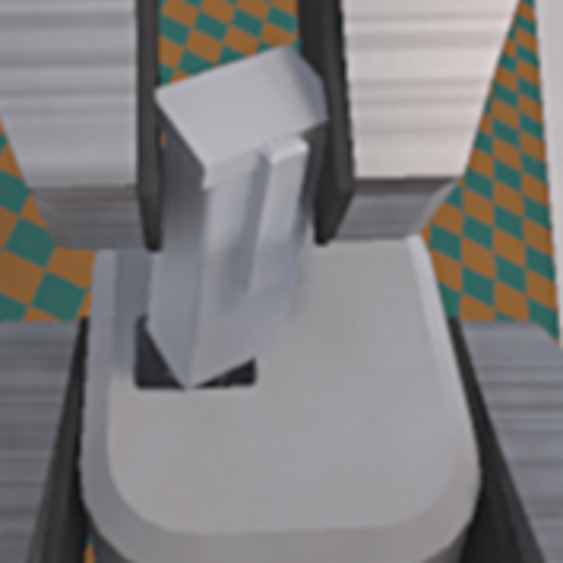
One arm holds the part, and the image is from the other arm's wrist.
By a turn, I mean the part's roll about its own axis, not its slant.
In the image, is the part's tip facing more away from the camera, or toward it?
Away
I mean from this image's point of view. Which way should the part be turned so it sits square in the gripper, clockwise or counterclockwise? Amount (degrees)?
Clockwise, 28°
